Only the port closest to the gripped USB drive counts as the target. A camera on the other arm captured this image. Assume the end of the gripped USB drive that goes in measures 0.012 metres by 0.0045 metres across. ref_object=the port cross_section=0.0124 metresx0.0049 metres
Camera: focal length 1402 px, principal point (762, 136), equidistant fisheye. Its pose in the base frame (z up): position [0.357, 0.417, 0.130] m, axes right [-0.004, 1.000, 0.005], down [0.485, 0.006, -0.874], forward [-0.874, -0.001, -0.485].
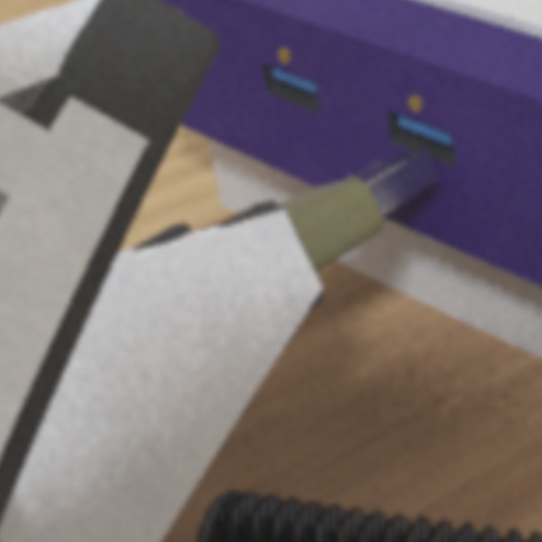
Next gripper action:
Turn the gripped USB drive 27 degrees clockwise, as seen from its rear end. Shift the gripped USB drive 2.6 mm toward the top of the picture and 2.1 mm nearer to the camera. Then push it straight in.

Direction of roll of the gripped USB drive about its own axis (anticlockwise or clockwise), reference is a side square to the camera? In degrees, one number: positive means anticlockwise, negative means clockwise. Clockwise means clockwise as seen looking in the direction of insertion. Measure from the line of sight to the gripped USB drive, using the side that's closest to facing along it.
-10

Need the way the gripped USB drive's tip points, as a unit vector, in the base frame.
[-0.84, 0.54, 0.00]

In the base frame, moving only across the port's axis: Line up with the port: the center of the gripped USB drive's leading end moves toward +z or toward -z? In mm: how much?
+z, 3.3 mm

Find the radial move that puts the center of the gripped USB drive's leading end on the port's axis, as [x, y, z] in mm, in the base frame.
[0.1, 0.1, 3.3]
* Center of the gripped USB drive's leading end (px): (408, 169)
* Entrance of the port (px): (421, 138)
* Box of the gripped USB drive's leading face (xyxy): [375, 147, 441, 191]
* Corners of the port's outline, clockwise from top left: (386, 109), (453, 134), (457, 168), (391, 142)
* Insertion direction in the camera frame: [0.54, -0.41, 0.74]
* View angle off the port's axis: 54 degrees
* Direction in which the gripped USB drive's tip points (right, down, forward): [0.54, -0.41, 0.74]
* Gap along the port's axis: 2.9 mm
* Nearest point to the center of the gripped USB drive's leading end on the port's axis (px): (405, 147)
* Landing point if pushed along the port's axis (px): (423, 160)
